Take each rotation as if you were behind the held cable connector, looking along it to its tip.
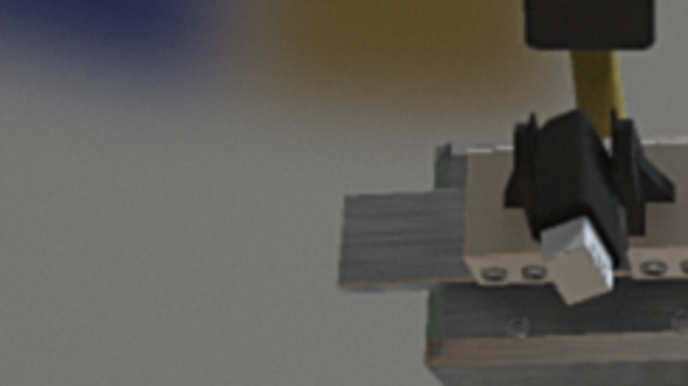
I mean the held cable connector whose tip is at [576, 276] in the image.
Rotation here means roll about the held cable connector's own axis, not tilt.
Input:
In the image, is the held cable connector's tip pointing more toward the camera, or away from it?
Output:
Toward
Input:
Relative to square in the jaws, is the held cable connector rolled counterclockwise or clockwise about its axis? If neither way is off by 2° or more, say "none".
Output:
Clockwise
